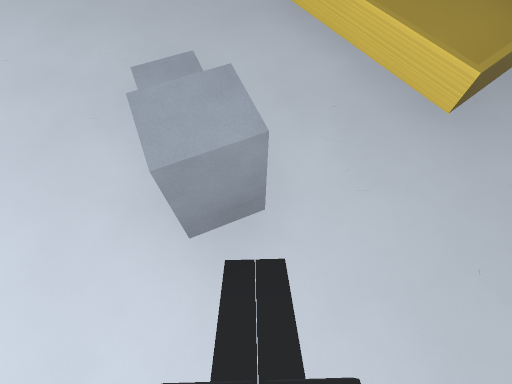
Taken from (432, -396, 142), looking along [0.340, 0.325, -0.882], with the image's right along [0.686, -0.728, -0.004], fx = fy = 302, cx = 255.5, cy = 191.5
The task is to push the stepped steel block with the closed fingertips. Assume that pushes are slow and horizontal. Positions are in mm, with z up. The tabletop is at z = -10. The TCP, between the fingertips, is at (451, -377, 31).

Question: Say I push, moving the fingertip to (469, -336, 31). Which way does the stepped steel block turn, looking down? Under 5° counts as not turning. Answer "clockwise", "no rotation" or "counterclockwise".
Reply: no rotation

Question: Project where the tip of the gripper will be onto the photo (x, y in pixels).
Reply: (214, 173)
